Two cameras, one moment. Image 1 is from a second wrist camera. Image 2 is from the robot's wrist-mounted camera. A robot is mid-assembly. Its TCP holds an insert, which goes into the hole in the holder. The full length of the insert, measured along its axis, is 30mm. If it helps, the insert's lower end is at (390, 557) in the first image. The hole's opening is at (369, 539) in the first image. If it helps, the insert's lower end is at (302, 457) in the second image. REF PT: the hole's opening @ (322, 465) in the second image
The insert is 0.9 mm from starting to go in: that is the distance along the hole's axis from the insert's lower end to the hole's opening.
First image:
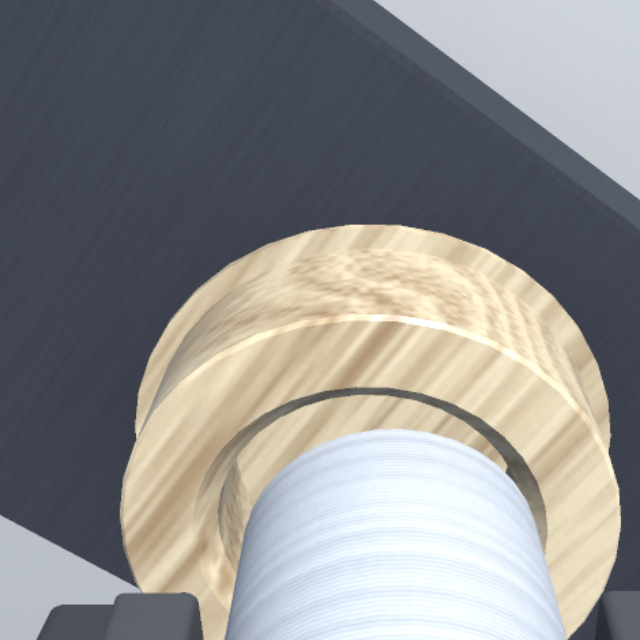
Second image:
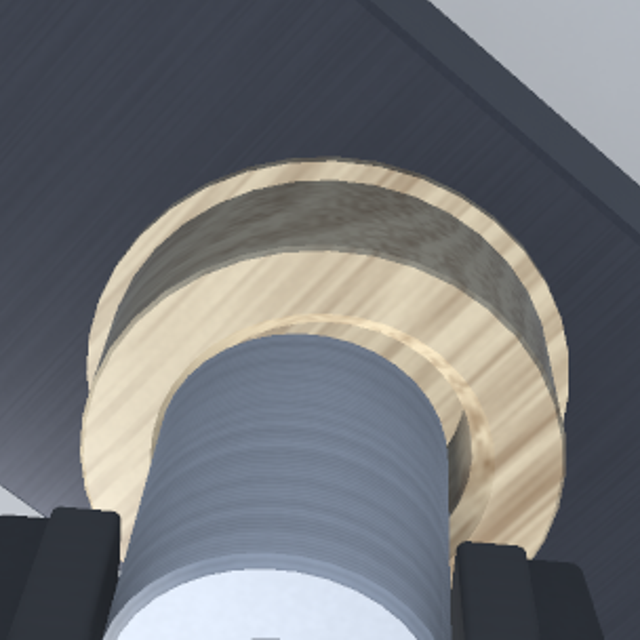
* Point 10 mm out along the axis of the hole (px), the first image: (367, 620)
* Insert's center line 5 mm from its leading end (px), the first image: (392, 594)
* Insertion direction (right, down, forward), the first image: [0.01, -0.42, 0.91]
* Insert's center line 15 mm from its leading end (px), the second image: (288, 568)
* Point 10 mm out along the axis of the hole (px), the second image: (318, 532)
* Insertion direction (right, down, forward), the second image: [0.03, -0.35, 0.94]
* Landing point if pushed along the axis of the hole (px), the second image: (303, 451)
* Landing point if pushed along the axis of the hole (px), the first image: (390, 550)
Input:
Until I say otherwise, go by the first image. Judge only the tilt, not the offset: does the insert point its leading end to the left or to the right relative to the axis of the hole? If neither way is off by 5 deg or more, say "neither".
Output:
neither
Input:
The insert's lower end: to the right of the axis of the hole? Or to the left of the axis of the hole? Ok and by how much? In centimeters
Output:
0.2 cm right
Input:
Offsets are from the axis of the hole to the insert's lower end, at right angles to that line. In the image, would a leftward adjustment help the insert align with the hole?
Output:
Yes
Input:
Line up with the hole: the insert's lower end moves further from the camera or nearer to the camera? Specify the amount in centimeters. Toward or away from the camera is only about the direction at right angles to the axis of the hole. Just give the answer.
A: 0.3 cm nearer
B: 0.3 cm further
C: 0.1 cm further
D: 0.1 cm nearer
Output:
D
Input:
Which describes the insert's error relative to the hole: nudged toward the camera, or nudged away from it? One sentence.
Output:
It's nudged away from the camera.
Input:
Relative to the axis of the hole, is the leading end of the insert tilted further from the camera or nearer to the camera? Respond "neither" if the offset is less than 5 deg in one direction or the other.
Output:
neither
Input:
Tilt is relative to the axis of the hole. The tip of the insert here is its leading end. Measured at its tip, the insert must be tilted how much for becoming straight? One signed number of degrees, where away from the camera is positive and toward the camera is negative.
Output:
-3°
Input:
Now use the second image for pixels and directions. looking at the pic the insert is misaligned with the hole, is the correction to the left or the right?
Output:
to the right
